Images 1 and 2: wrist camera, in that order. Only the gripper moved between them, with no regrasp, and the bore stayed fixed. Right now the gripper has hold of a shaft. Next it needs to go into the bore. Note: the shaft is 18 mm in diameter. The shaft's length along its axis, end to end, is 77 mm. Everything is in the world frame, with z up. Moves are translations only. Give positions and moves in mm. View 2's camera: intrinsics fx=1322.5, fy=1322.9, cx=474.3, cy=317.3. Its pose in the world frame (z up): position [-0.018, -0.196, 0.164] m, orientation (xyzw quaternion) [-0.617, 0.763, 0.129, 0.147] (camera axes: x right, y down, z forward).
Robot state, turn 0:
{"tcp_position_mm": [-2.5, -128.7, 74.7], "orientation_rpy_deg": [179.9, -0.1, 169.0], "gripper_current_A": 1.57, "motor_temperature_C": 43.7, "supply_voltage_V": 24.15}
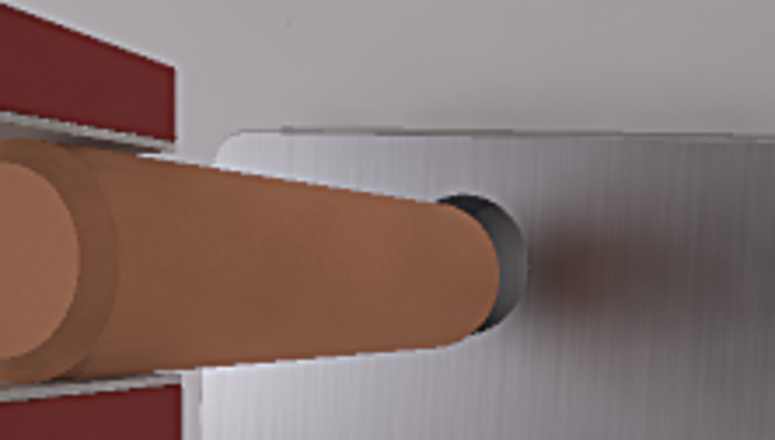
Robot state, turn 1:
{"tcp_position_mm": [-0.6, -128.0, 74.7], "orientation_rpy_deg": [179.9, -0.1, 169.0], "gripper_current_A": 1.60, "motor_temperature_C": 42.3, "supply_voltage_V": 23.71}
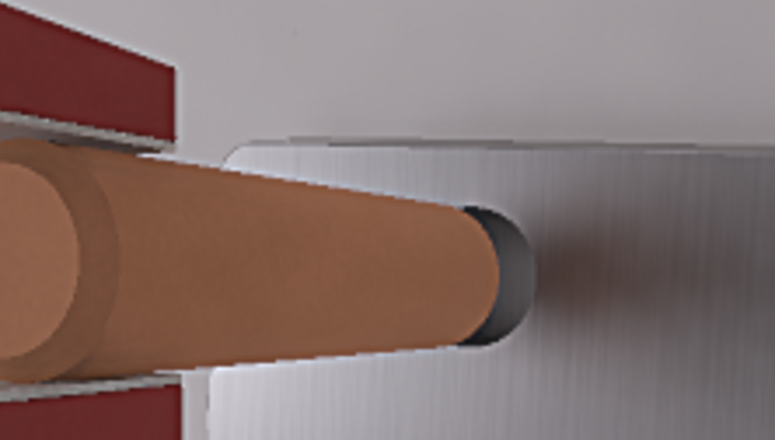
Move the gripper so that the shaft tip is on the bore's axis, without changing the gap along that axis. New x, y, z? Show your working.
Now at [-0.6, -128.0, 74.7]
Move by [0.1, 0.3, 0.0]
x: -0.6 + 0.1 = -0.5
y: -128.0 + 0.3 = -127.7
z: 74.7 + 0.0 = 74.7
=> [-0.5, -127.7, 74.7]

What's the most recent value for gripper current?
1.60 A
